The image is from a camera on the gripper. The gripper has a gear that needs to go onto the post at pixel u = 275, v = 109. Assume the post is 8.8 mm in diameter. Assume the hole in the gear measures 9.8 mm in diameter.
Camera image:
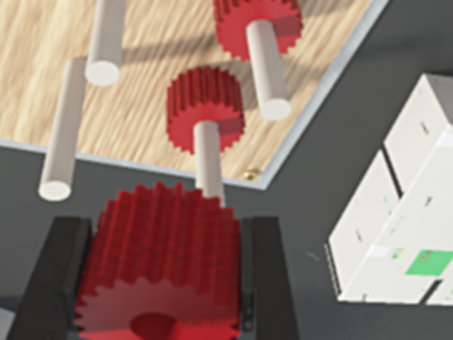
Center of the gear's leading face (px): (170, 229)
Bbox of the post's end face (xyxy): [260, 99, 290, 120]
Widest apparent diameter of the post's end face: 31 px
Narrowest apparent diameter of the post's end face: 21 px
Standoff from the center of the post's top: 40.7 mm
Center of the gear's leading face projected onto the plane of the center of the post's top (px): (170, 76)
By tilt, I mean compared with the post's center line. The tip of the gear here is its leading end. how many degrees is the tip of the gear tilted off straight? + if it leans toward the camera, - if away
-3°
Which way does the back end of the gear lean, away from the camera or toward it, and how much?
Toward the camera, 3 degrees.
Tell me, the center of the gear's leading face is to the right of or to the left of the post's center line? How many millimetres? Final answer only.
Left, 27.8 mm
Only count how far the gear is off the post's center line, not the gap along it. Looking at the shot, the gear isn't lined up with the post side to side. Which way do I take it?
Right
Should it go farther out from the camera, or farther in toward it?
Farther out from the camera, 18.2 mm.
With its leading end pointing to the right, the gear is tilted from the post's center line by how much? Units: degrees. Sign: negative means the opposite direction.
8
